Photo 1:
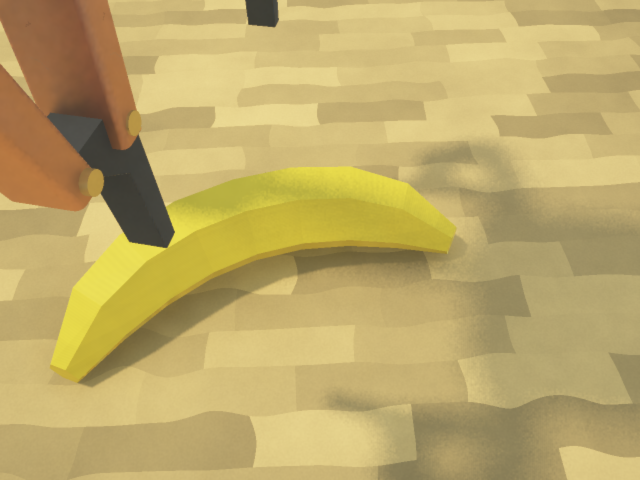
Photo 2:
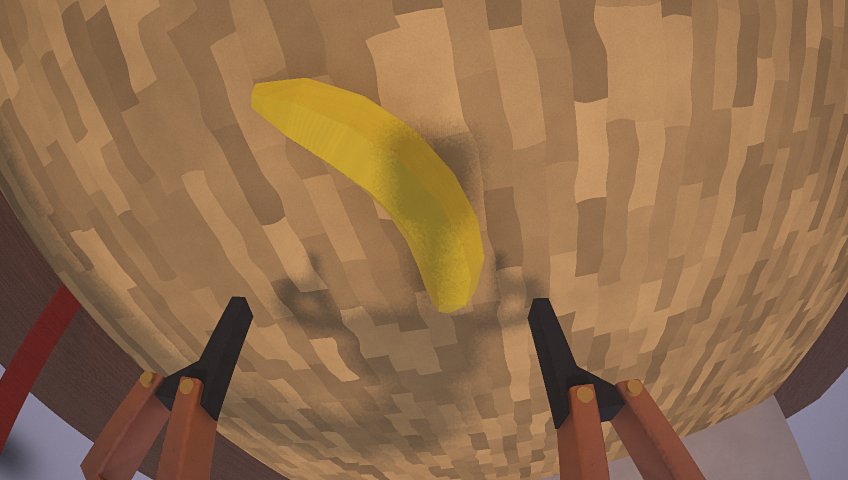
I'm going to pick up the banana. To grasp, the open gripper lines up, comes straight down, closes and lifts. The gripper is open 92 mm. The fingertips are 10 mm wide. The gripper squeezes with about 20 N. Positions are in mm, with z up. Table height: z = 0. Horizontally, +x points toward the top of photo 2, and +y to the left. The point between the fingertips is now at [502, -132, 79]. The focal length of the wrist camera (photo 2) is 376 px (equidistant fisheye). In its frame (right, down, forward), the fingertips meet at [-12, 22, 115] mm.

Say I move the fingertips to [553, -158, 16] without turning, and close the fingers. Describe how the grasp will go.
A finger hits the banana on the way in.
